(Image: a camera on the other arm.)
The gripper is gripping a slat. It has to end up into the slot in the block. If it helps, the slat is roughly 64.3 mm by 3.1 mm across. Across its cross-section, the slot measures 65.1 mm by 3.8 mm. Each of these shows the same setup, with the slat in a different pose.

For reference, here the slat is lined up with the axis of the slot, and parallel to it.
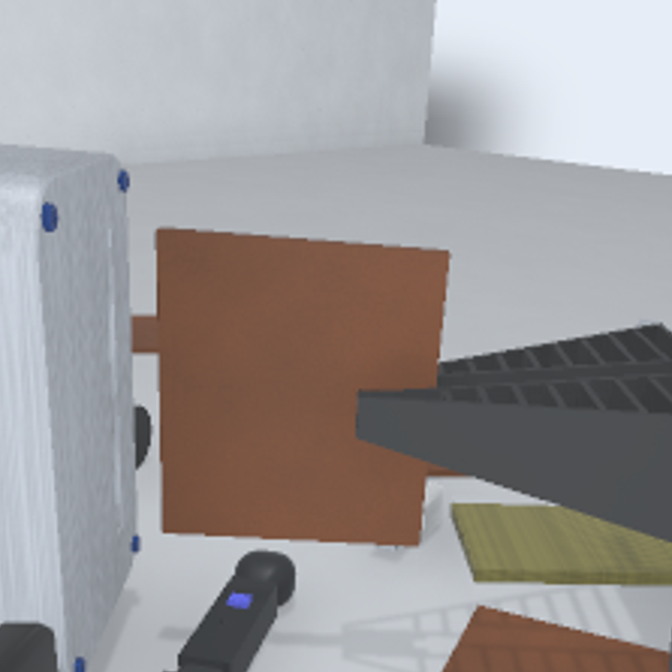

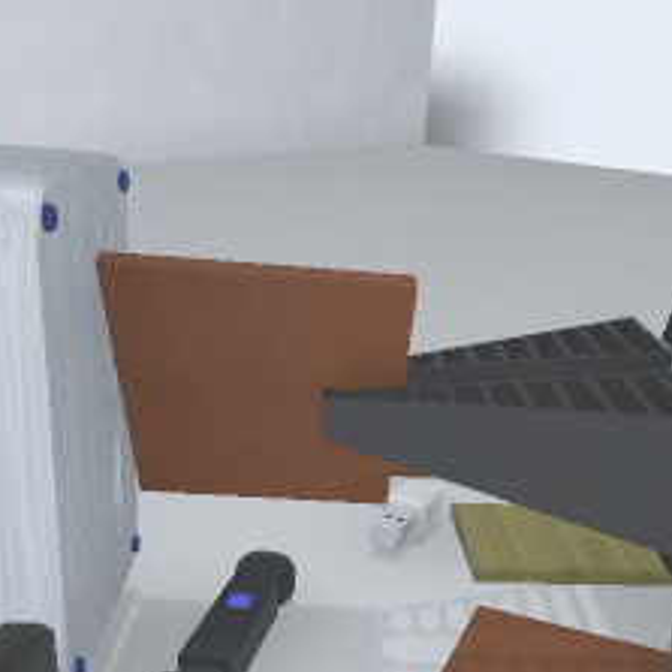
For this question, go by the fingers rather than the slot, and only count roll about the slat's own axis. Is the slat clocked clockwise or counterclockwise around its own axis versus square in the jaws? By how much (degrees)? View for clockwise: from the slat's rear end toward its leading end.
counterclockwise, 28°
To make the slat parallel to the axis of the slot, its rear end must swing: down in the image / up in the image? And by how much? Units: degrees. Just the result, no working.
0°

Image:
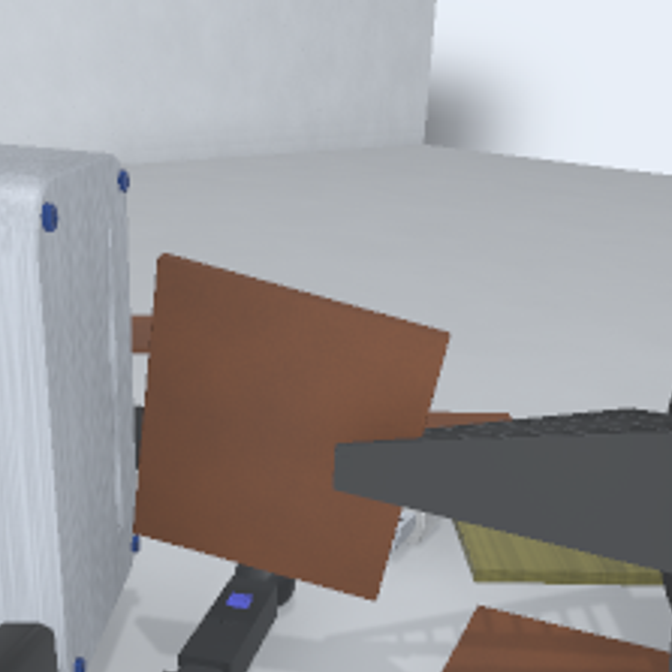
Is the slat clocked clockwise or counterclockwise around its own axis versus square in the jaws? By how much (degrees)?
counterclockwise, 26°
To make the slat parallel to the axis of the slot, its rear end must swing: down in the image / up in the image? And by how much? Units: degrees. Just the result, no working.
up, 12°

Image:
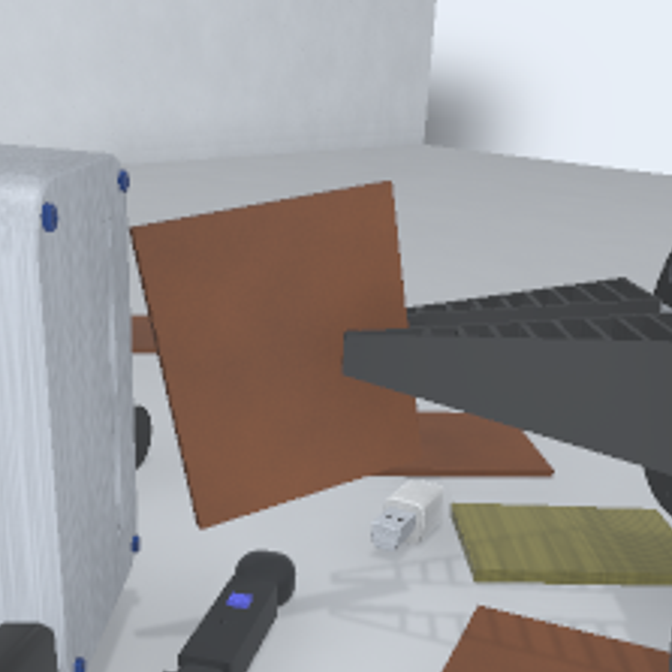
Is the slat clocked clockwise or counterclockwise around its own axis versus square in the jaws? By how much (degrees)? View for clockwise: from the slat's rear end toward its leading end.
counterclockwise, 3°
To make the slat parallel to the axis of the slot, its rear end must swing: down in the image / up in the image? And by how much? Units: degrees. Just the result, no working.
down, 18°

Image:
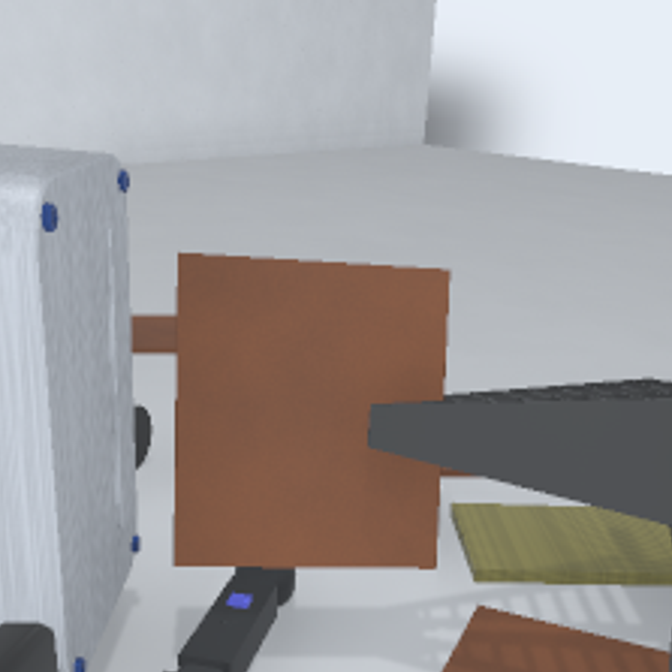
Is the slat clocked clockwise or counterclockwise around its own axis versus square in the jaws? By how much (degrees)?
clockwise, 3°
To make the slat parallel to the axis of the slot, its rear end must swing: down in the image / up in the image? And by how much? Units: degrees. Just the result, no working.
down, 2°

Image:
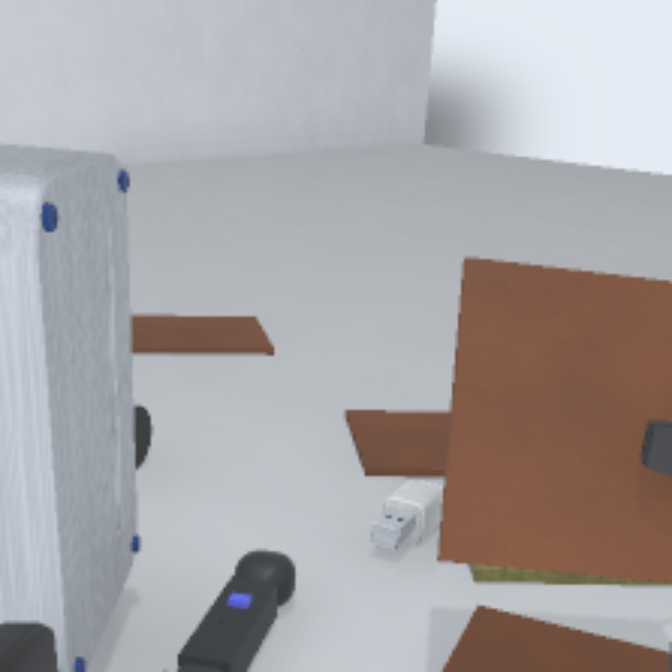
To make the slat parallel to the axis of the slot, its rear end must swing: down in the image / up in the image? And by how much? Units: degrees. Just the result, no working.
up, 2°
